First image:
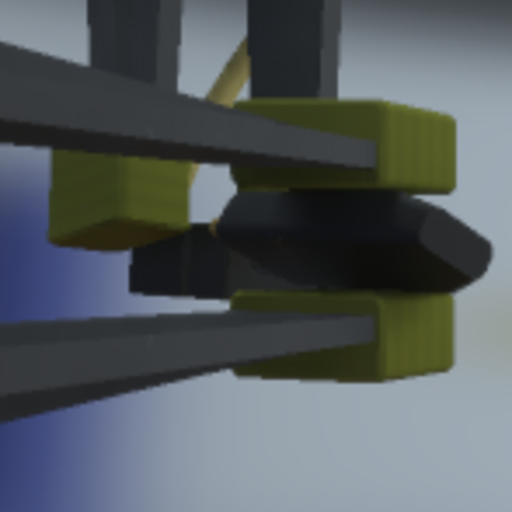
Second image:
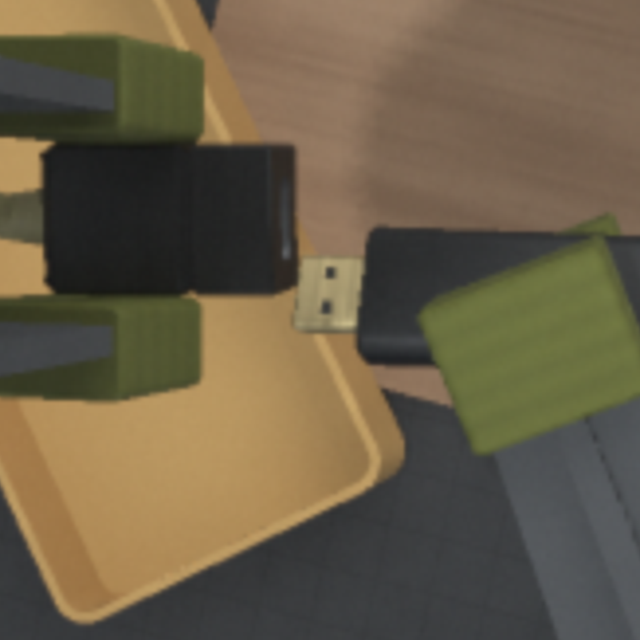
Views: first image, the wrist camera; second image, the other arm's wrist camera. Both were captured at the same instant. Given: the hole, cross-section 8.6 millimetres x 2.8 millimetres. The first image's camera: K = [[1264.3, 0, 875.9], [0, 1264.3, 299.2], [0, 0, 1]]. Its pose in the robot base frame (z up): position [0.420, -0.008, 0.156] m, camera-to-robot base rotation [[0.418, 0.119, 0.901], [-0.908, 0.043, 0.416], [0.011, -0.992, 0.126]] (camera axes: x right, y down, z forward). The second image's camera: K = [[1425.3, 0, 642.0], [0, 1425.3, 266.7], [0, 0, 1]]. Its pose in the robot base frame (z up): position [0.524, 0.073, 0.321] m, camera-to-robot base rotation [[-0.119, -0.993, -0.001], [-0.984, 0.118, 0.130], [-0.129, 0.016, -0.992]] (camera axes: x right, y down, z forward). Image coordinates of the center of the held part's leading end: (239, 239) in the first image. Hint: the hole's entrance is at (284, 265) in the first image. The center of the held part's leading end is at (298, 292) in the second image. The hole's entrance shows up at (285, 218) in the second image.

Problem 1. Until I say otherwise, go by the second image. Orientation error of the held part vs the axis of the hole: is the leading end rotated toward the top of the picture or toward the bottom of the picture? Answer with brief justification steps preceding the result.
Leading end at (298, 292)
30 mm back along its center line: (593, 303)
If it were straight, that would be at (593, 294)
The difference has a component of 9.1 px toward the bottom of the picture
At about 9.89 px/mm, that's 9.1 / 9.89 = 0.9 mm
Its tail end leans asin(0.9 / 30) = 2° that way, so its leading end points toward the top of the picture
Answer: up
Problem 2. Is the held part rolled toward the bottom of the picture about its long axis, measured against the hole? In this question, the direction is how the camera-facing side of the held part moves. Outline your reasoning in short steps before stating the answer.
Across its leading end, its midline runs from (293, 331) to (303, 255)
Matched to the hole, that would run from (298, 332) to (299, 252)
So it's rolled about 25° toward the top of the picture
Answer: no
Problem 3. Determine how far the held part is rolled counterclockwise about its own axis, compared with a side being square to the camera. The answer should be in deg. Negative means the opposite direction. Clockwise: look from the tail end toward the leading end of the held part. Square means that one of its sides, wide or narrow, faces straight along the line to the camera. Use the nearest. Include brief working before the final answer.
Across its leading end, its midline runs from (293, 331) to (303, 255)
Square to the camera, that would run from (297, 333) to (300, 252)
So it's rolled about 19° clockwise
Answer: -19
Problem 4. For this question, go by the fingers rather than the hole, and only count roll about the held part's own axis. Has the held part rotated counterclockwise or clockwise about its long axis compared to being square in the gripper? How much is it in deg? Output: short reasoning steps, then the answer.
Across its leading end, its midline runs from (293, 331) to (303, 255)
Square in the fingers, that would run from (299, 332) to (298, 253)
So it's rolled about 29° clockwise
Answer: clockwise, 29°
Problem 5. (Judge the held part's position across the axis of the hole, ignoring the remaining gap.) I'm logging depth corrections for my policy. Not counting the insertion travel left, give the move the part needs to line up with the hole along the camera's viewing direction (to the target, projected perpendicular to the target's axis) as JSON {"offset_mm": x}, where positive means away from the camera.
{"offset_mm": 2.1}
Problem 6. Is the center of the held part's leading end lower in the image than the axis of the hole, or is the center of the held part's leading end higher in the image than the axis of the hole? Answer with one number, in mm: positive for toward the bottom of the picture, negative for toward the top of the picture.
7.6
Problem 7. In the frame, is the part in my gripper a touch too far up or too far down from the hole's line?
down
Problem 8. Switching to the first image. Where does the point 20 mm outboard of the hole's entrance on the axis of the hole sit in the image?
(384, 269)
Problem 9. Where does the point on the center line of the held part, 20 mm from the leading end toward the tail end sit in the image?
(335, 241)
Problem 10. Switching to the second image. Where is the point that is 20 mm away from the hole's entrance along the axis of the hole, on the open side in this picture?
(478, 219)
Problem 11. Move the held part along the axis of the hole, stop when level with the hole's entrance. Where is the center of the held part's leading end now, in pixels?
(279, 292)
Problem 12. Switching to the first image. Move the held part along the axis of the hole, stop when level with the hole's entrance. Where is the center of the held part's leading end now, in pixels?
(229, 239)
